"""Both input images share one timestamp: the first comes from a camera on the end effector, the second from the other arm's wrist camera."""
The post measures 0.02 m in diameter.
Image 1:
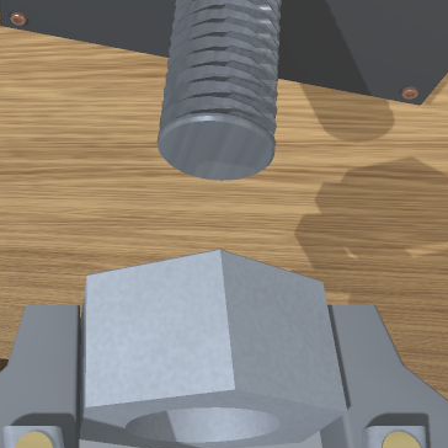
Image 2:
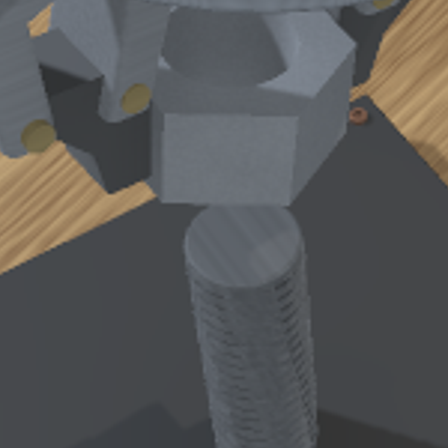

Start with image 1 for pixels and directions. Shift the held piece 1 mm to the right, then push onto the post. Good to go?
No. Tilt the held piece's back end 9 degrees to the left, pivoting on its leading end. Then make that move, and slide it straight on.
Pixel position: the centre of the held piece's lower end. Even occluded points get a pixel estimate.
(193, 301)
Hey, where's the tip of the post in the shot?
(215, 152)
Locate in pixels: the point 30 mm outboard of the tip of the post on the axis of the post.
(199, 330)
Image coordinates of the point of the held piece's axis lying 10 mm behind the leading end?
(199, 372)
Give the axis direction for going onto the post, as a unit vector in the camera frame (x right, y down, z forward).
[0.16, -0.82, 0.55]
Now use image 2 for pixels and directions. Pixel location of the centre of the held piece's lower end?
(223, 131)
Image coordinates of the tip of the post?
(243, 238)
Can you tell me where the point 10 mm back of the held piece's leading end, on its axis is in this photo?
(226, 79)
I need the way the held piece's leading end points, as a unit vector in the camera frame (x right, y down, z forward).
[-0.05, 0.62, 0.79]
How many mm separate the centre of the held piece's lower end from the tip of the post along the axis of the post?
26 mm
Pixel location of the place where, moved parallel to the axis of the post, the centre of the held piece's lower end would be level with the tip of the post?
(237, 242)
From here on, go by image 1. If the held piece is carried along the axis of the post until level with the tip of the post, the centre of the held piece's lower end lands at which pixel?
(207, 151)
